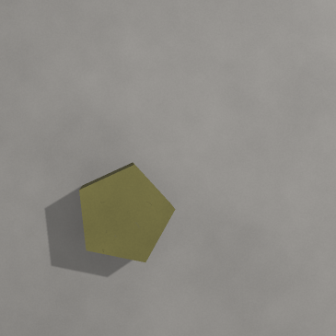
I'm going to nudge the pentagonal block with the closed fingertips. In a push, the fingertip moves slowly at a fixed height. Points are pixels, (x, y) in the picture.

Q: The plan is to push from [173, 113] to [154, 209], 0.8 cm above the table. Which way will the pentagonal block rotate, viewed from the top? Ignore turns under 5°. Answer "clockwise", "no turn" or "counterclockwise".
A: clockwise

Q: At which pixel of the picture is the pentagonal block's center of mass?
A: [123, 212]

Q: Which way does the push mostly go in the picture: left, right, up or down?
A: down
